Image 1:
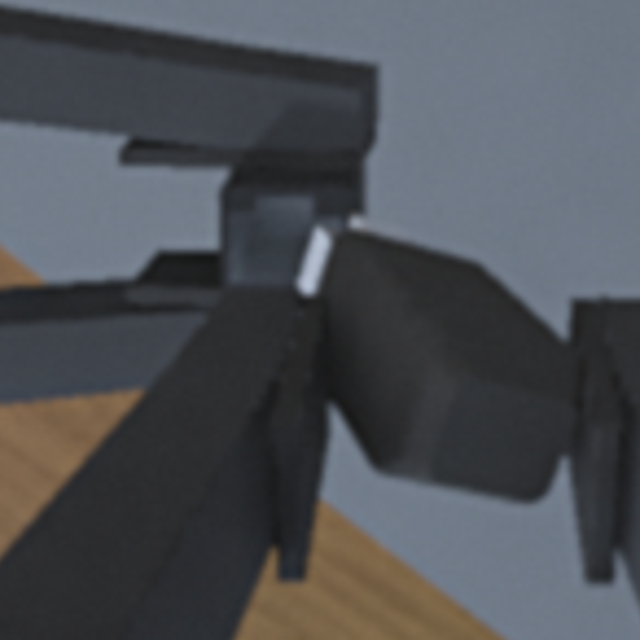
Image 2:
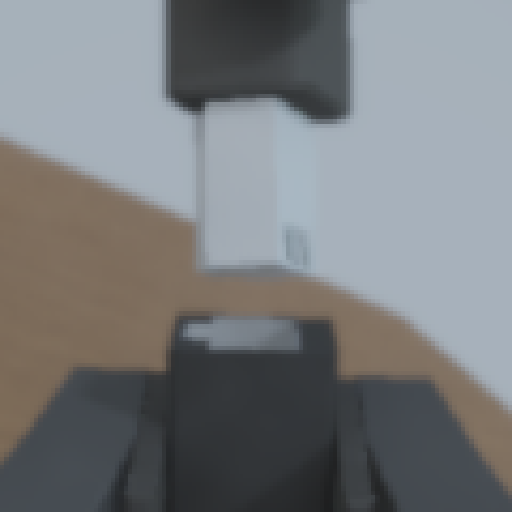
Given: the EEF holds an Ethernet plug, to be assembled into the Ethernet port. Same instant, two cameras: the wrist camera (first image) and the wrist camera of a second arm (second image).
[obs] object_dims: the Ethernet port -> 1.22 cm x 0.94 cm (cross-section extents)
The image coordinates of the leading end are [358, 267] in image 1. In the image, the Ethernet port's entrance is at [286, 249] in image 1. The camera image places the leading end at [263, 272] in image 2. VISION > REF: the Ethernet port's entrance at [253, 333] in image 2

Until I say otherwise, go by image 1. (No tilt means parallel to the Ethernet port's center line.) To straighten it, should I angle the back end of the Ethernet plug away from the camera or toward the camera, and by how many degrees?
Away from the camera, 7 degrees
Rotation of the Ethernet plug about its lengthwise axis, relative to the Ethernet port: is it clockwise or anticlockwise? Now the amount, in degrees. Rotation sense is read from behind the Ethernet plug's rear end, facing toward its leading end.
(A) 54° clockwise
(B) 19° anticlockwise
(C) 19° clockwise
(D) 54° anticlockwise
C
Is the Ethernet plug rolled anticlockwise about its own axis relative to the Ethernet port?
no
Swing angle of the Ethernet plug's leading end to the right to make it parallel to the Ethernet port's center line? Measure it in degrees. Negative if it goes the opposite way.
15
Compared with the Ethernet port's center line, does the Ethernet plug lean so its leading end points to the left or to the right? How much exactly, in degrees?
15° left
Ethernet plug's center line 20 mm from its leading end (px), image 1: [406, 325]
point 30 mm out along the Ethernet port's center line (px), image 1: [253, 353]
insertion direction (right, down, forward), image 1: [-0.03, -0.41, 0.91]
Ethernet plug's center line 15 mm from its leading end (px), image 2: [261, 110]
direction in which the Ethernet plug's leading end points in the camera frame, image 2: [0.01, 1.00, 0.05]
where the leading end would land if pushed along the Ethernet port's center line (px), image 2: [261, 314]
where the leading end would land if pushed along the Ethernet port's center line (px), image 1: [360, 256]
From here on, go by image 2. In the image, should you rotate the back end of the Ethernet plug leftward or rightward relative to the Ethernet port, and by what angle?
Rightward, 3°
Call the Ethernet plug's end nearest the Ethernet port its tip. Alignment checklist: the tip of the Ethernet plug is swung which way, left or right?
right
